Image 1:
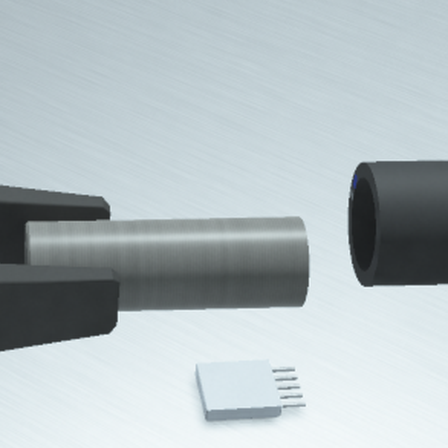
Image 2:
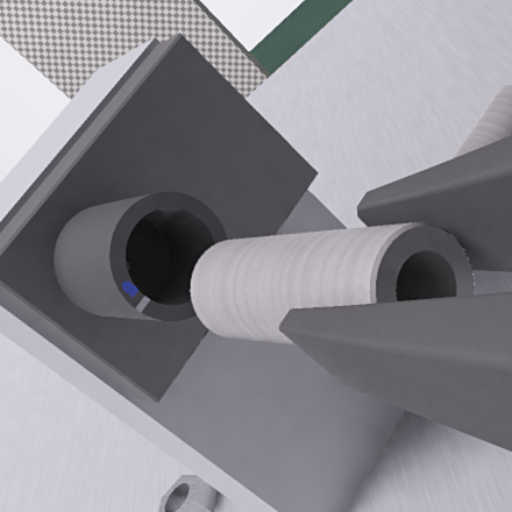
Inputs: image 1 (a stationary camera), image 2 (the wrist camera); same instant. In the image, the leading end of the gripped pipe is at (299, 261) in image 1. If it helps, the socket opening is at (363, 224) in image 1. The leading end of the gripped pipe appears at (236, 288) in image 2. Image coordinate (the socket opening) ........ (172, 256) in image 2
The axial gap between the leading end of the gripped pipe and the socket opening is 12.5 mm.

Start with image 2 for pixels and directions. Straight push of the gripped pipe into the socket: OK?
No. Move the gripped pipe 7 mm up in the image and 8 mm towards the camera. Then guide it straight in.
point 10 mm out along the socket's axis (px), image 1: (317, 225)
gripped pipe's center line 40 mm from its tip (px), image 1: (117, 265)
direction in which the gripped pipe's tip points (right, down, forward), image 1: [1.00, -0.02, 0.06]
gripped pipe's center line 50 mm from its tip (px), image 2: (386, 289)
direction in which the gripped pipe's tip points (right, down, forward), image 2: [-0.57, 0.00, 0.82]
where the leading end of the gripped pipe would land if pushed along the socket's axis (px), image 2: (208, 288)
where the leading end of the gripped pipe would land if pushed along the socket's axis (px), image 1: (355, 260)
